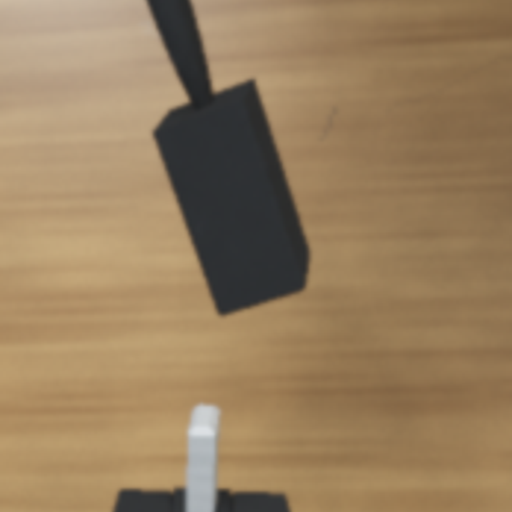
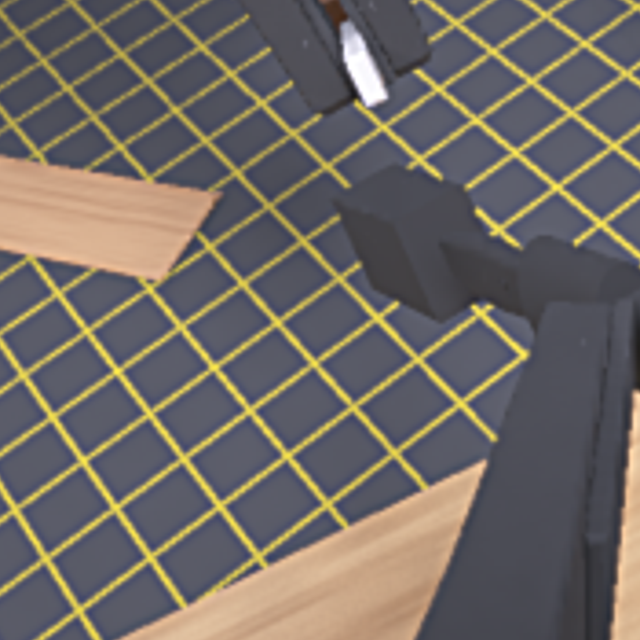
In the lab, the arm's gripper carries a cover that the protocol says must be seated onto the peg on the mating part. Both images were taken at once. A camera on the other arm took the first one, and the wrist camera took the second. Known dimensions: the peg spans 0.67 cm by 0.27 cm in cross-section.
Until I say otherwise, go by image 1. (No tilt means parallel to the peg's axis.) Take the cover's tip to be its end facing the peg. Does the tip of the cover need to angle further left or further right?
Further left
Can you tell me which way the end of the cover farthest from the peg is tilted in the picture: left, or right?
Left
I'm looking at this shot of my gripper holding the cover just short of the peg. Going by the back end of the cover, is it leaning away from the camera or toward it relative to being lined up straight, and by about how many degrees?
Away from the camera, 2.5°
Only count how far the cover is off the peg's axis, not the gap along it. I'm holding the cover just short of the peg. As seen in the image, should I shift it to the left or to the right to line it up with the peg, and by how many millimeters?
To the left, 6.1 mm
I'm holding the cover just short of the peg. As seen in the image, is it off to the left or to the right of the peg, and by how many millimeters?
To the right, 6.1 mm
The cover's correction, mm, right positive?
-6.1 mm
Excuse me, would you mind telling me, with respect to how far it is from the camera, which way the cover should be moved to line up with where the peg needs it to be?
Nearer the camera
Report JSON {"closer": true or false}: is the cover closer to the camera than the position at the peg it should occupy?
{"closer": false}
